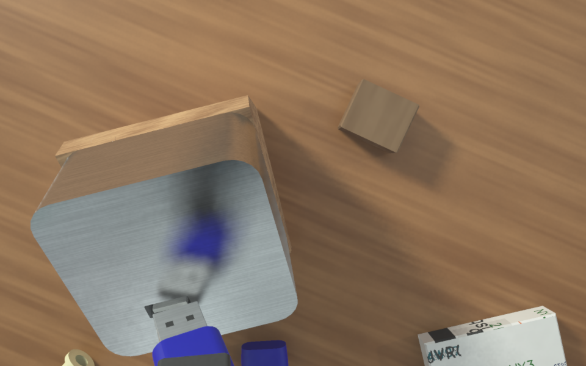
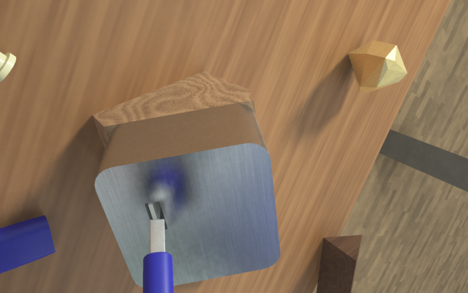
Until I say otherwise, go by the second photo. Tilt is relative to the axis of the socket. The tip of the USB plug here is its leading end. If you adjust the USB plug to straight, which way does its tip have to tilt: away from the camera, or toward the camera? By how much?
Away from the camera, 17 degrees
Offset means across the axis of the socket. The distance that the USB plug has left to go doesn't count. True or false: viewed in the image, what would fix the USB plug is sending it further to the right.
False
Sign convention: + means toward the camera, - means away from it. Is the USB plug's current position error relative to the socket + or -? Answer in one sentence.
The error is -.
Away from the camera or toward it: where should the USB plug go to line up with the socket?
Toward it
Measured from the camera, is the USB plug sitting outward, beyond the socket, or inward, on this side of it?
Outward
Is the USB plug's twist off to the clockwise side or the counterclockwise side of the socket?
clockwise
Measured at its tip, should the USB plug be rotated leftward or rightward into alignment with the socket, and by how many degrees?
Rightward, 5°
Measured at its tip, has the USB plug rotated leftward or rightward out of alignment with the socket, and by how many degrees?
Leftward, 5°
